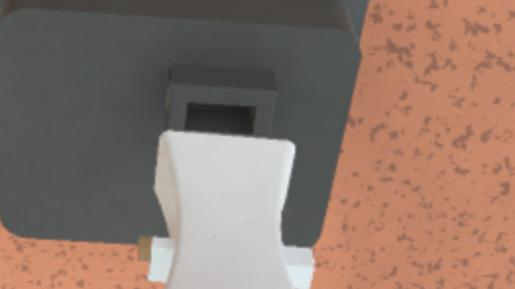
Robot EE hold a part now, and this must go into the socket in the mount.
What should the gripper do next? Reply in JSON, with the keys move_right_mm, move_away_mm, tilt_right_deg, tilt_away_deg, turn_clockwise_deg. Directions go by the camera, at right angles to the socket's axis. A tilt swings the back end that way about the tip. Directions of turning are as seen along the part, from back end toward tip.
{"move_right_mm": 0.0, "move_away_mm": 0.0, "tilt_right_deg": 2, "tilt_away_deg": 0, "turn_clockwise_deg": 0}
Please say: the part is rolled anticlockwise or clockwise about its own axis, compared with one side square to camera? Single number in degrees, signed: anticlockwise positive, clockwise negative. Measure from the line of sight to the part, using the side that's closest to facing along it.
-8
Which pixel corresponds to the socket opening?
(220, 118)
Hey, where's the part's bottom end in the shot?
(222, 144)
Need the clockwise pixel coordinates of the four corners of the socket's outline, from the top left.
(187, 102), (257, 106), (252, 134), (184, 130)
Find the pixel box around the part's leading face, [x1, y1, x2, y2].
[191, 131, 254, 156]
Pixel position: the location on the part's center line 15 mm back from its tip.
(224, 207)
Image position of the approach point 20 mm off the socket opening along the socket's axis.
(228, 197)
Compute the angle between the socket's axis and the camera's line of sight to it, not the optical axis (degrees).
32
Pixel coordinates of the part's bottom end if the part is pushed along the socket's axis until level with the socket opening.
(220, 118)
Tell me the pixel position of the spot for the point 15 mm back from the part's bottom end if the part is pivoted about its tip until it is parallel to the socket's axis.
(229, 205)
